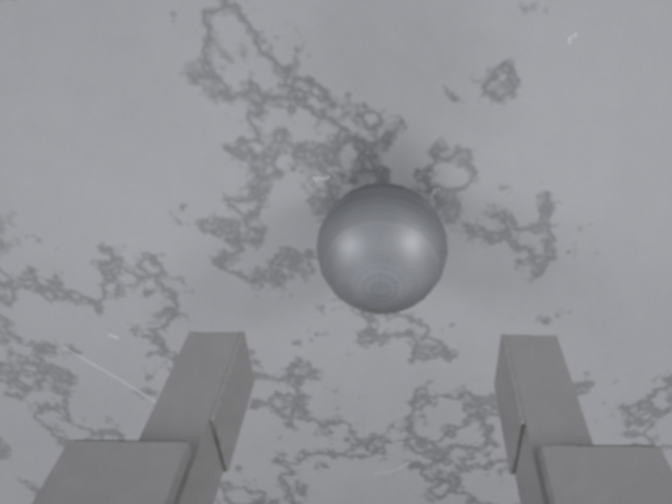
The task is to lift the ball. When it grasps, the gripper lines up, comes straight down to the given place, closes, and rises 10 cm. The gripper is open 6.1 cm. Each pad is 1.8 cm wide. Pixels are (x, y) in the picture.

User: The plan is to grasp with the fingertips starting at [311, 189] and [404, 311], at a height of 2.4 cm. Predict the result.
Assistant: It's held firmly, and lifts cleanly.
